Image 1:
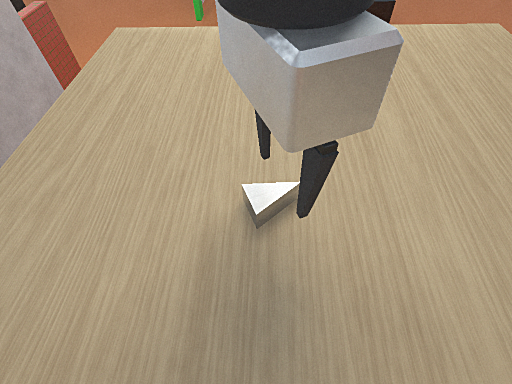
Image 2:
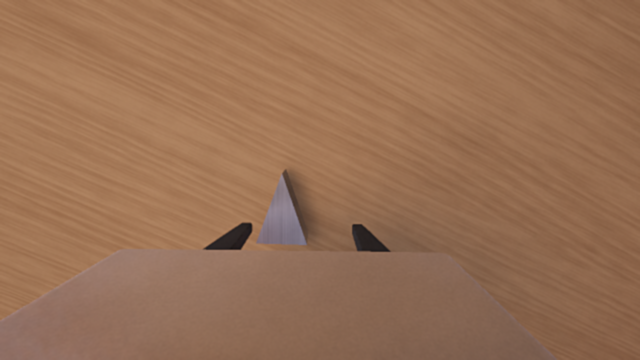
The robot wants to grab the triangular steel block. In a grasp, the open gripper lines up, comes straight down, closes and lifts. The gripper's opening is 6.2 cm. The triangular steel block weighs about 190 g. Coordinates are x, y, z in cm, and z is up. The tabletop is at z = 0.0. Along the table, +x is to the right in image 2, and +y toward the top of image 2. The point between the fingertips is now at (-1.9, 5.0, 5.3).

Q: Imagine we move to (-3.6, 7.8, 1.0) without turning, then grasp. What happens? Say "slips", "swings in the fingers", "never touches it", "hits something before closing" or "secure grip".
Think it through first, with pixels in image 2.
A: Open fingertips: (242, 171) and (323, 172)
Their height above the table: 1.0 cm
Way in: clear.
The fingers overlap it by 1.4 cm from their tips.
Width at the pads: 0.2 cm
Once gripped, the pads press on it about 20° from head-on.
Weight: about 190 g
Center of mass: (283, 216), 3.3 cm horizontally from the middle of where it's gripped
The pads can hold that.
Answer: secure grip

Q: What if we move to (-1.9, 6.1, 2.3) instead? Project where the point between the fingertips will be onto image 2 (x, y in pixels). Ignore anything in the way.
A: (304, 198)

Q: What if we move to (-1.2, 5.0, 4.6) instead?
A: (313, 224)
